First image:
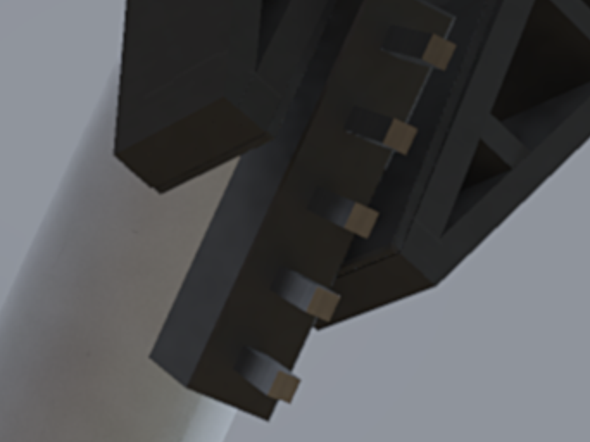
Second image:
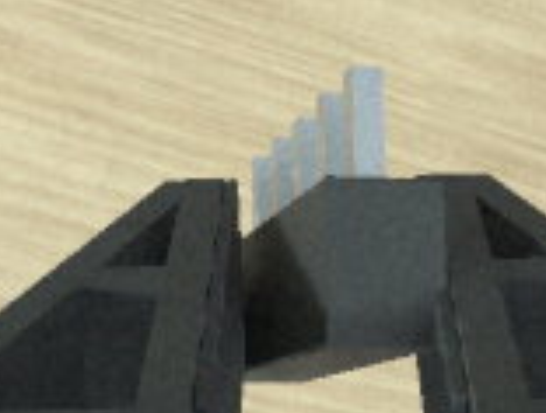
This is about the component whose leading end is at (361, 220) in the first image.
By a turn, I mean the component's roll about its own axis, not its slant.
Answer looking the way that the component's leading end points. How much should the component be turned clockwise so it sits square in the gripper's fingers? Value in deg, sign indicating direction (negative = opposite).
-16
